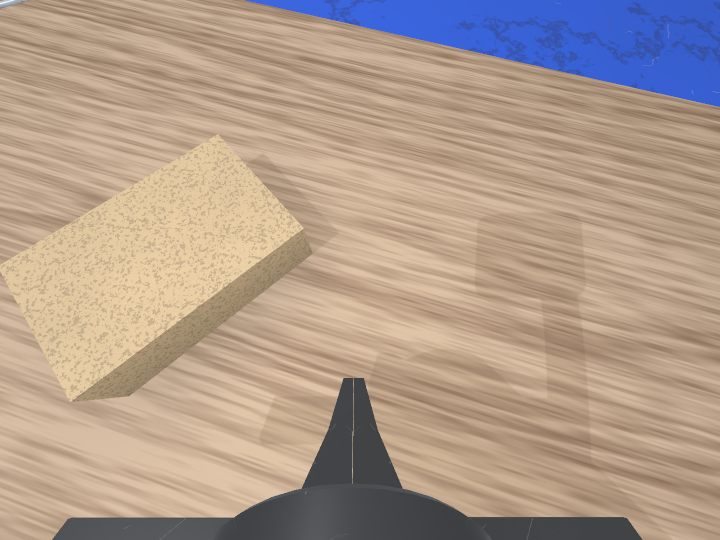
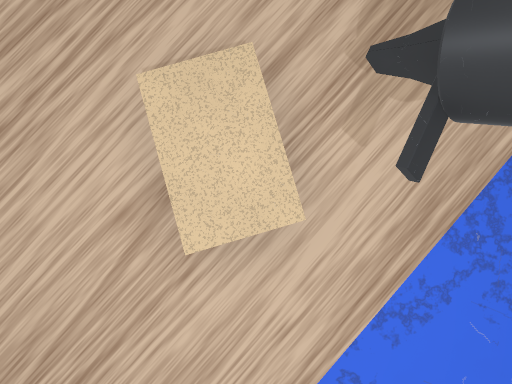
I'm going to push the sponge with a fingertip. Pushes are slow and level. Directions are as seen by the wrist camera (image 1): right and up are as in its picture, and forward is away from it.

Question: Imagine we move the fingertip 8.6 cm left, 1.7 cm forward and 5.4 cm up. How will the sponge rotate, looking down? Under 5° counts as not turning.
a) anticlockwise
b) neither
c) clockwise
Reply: b

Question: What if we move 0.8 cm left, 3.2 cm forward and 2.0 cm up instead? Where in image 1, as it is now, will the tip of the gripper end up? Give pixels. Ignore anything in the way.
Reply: (339, 323)

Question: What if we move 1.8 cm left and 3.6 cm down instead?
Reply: (306, 484)
